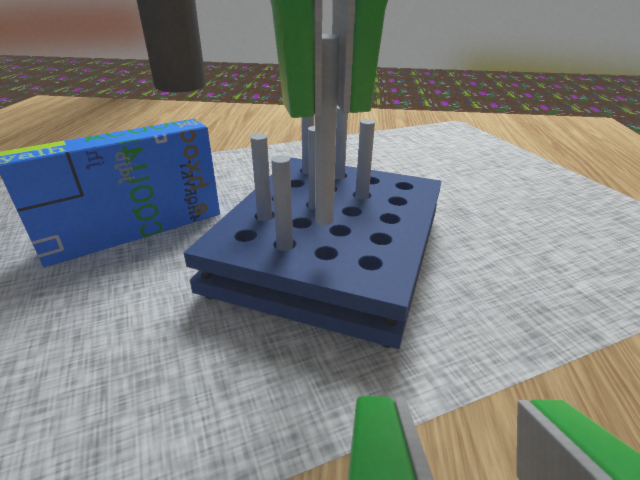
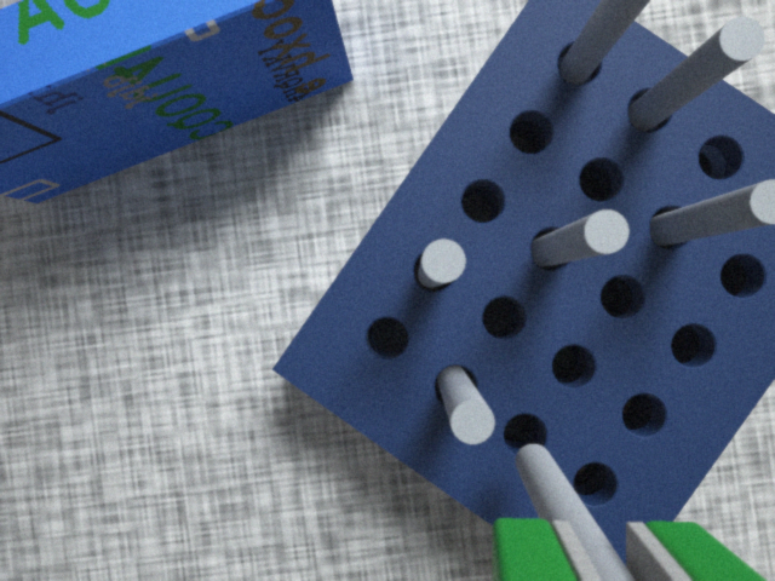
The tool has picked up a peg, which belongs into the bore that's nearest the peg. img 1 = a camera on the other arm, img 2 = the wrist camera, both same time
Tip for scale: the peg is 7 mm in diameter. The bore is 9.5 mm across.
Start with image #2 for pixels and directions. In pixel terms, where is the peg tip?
(533, 461)
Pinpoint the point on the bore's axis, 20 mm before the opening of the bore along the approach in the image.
(544, 459)
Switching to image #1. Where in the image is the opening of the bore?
(326, 253)
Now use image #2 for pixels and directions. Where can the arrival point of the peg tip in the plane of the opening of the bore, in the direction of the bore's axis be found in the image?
(518, 441)
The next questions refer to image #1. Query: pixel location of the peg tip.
(324, 220)
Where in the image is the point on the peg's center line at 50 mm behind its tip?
(326, 86)
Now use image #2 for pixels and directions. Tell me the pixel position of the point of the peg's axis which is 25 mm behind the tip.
(562, 513)
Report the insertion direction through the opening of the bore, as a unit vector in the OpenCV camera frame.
[0.04, 0.01, 1.00]
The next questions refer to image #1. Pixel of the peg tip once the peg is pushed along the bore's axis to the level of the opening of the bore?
(323, 255)
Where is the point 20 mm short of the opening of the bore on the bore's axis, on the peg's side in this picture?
(327, 210)
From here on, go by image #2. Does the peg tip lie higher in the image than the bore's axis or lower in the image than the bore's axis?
lower
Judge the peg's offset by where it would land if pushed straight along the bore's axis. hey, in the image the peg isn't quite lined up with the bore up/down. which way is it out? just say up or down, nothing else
down
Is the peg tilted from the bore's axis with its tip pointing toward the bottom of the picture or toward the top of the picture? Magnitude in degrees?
up, 3 degrees
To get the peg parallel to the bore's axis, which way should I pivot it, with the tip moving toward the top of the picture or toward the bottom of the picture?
down
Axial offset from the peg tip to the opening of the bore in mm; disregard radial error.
17 mm
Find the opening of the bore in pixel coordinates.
(525, 435)
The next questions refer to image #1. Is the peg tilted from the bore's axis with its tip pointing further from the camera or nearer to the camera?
further
